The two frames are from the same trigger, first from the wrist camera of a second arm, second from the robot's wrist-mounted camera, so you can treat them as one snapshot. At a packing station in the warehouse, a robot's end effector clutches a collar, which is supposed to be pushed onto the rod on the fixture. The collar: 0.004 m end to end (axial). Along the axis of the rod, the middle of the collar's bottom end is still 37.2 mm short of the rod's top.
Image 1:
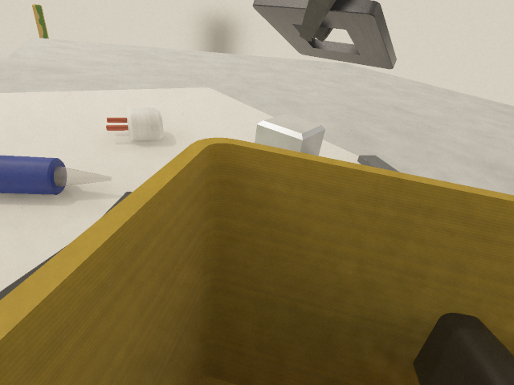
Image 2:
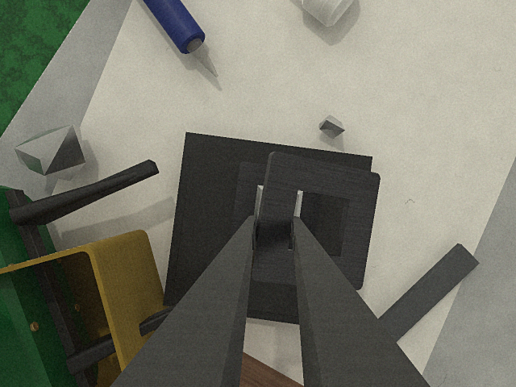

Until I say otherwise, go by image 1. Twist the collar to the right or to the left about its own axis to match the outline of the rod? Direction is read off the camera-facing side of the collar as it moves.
right

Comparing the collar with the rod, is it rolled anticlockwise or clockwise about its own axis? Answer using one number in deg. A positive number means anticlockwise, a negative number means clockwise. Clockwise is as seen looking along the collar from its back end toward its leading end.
-2
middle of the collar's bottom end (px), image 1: (327, 39)

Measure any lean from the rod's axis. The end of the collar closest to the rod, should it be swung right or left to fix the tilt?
It should be swung right.

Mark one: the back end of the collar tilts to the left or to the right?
right
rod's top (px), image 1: (292, 122)
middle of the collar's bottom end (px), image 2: (315, 223)

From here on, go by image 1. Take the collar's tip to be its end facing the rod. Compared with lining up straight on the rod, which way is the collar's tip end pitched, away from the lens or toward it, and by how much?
Toward the lens, 19°
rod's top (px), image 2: (277, 211)
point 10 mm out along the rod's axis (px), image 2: (277, 212)
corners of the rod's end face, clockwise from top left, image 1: (263, 120), (285, 113), (321, 125), (301, 133)

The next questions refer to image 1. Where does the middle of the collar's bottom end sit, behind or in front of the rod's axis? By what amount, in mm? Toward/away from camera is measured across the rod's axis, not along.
behind, 14.5 mm
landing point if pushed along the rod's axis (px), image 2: (306, 217)

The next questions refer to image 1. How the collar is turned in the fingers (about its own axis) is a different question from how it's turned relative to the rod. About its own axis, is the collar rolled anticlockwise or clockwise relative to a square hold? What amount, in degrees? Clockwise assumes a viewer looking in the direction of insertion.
clockwise, 10°
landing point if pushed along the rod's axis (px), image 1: (309, 118)

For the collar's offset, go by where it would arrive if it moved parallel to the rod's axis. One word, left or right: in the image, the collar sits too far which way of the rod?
right

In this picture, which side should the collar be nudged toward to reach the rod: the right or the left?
It should be nudged toward the left.

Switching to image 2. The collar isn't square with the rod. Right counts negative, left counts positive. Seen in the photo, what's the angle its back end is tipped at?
-21°
